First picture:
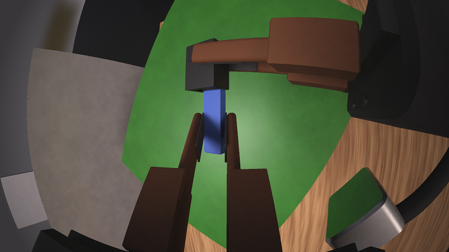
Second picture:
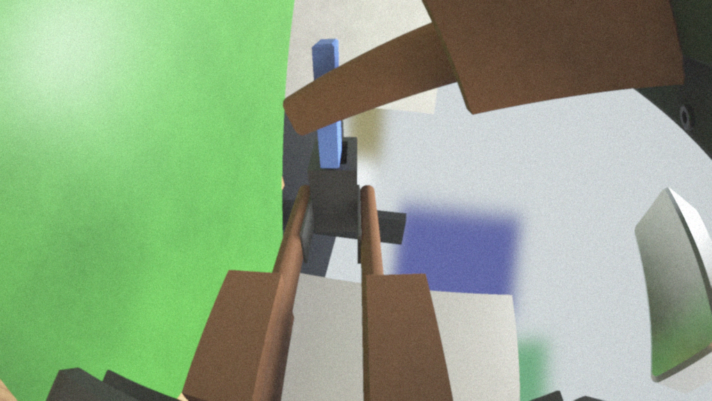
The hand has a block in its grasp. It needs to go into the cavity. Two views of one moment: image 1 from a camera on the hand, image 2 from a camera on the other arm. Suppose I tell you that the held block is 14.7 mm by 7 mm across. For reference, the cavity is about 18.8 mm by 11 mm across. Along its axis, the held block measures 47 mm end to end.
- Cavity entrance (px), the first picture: (206, 89)
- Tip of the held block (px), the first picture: (214, 90)
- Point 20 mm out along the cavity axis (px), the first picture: (206, 116)
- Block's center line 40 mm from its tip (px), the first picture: (214, 144)
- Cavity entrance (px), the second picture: (334, 152)
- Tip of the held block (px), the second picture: (331, 159)
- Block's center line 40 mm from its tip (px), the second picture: (326, 60)
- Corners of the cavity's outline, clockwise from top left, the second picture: (323, 141), (347, 141), (346, 164), (319, 164)
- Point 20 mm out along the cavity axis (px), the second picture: (332, 108)
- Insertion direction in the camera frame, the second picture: [0.00, 0.75, 0.66]
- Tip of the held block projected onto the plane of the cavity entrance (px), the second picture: (331, 160)
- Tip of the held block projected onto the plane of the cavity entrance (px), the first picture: (214, 89)
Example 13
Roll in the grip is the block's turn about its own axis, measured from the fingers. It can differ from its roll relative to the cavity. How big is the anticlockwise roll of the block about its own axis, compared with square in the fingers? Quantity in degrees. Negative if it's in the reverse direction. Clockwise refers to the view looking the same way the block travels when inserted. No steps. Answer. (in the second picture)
31
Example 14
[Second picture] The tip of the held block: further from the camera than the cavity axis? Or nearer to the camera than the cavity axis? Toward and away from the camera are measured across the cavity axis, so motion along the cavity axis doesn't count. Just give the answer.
Nearer
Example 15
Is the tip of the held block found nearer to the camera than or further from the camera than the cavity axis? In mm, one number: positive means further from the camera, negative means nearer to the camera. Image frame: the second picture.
-6.6
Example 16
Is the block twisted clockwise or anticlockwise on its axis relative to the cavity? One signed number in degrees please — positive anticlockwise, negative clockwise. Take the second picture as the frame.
-2
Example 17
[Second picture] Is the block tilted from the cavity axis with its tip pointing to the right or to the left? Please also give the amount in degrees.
0°
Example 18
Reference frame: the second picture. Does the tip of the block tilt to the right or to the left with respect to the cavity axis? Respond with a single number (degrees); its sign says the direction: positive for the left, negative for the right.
0
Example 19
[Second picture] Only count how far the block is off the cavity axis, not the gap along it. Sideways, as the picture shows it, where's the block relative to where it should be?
Too far left
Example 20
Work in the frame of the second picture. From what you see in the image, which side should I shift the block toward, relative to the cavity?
The right
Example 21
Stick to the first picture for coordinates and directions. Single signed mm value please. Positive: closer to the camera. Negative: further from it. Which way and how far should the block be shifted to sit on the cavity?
-3.6
